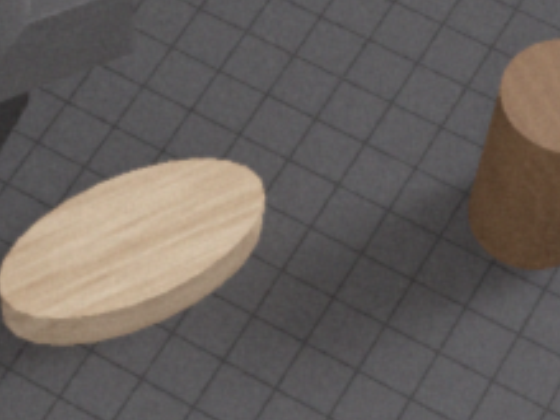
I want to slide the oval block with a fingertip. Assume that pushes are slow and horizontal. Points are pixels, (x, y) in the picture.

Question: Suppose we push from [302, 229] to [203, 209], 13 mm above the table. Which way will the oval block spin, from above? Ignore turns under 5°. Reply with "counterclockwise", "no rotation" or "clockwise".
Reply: counterclockwise
